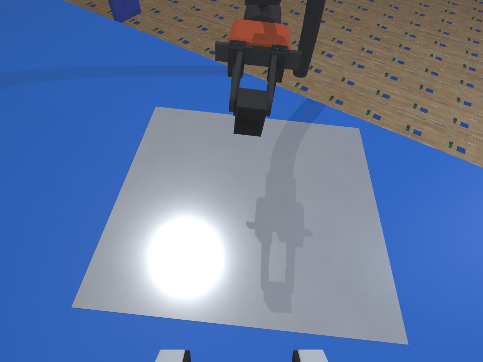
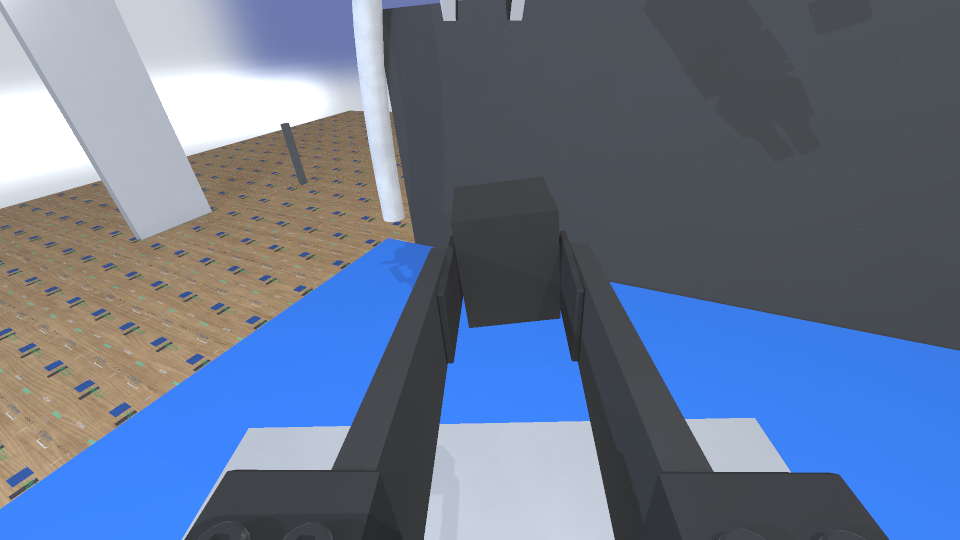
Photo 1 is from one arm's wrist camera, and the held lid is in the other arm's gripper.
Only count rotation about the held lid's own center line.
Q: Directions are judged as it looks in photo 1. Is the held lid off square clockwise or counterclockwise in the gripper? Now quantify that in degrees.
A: 3° clockwise
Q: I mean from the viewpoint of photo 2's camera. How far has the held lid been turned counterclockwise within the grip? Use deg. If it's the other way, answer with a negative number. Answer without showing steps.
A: 3
